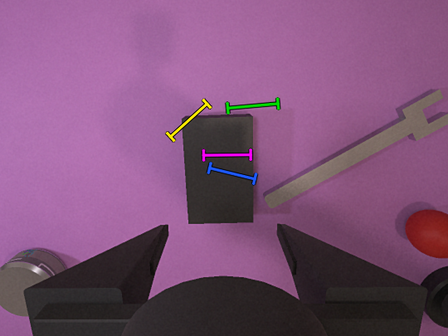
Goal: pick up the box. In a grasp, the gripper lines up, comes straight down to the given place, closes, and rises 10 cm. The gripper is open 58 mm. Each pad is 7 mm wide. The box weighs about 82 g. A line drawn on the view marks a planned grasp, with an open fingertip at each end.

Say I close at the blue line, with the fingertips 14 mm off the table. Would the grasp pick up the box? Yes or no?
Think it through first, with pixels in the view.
Open fingertips: [209, 168] and [254, 179]
Way in: a finger hits the box at [207, 175].
Answer: No
